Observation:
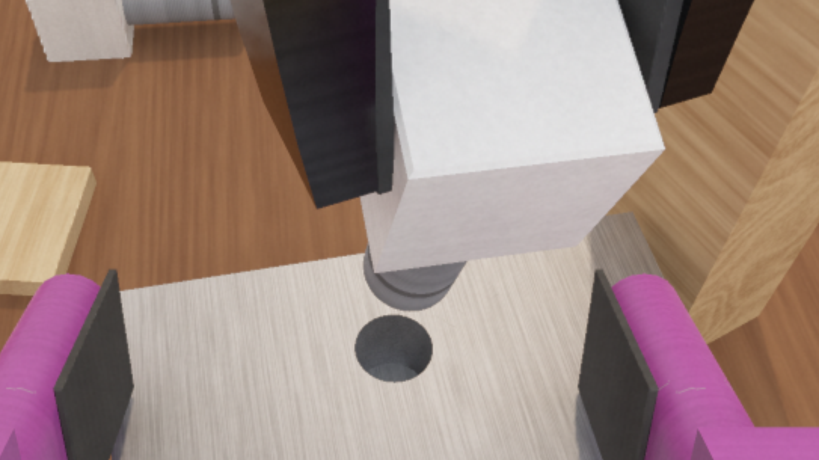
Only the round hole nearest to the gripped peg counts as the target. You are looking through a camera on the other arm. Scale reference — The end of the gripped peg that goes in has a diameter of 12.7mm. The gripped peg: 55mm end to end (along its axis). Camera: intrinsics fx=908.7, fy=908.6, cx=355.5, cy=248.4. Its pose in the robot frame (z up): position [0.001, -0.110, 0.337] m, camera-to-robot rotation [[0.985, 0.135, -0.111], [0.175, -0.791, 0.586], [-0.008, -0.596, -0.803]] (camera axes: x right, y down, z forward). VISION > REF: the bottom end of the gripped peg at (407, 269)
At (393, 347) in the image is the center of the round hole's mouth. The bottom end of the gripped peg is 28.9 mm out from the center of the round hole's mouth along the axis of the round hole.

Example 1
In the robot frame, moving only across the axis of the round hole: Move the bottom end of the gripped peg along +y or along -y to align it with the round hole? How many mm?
+y, 4.2 mm
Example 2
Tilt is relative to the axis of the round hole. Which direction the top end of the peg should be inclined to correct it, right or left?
It should be inclined to the left.
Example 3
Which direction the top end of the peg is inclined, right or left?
It is inclined to the right.
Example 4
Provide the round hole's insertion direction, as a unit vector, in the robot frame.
[0.00, 0.00, -1.00]
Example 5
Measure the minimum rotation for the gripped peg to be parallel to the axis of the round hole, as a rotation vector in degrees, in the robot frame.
[-14, -9, 0]
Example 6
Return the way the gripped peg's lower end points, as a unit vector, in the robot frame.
[-0.15, 0.25, -0.96]
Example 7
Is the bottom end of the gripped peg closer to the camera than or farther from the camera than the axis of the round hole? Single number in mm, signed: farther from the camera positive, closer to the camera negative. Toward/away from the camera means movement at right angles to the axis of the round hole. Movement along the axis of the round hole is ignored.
-4.4
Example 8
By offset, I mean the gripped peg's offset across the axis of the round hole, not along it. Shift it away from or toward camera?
Away
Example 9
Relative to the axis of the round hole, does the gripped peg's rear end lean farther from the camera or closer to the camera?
closer
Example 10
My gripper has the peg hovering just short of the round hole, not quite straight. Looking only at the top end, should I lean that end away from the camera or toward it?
Away from the camera.
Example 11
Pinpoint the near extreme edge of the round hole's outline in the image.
(391, 382)
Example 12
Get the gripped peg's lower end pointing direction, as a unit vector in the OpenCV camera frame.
[-0.10, 0.35, 0.93]
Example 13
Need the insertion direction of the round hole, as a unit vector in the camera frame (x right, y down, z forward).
[0.01, 0.60, 0.80]
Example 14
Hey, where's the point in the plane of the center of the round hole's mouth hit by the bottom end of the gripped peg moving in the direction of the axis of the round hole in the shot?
(401, 371)
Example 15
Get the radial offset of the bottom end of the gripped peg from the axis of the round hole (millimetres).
4.6 mm
